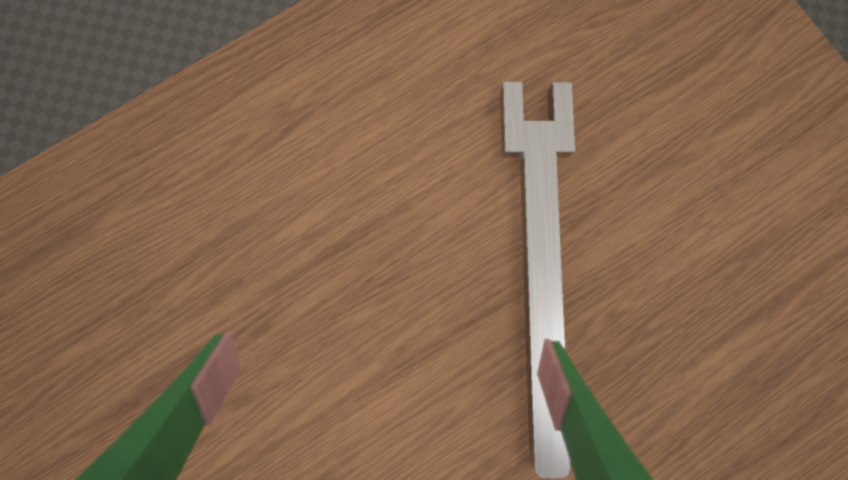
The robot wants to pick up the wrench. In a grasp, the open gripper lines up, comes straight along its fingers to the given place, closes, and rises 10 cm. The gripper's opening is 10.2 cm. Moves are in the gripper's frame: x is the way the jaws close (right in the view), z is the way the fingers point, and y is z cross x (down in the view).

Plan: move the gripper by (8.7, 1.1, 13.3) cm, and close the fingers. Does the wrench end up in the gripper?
Yes.

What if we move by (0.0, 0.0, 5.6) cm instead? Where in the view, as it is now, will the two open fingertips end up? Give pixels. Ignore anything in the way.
(287, 263) and (509, 267)

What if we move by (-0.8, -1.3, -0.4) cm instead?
(198, 327) and (525, 334)

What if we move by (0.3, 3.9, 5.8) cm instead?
(306, 325) and (505, 328)

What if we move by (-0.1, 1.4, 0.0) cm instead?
(242, 379) and (531, 384)
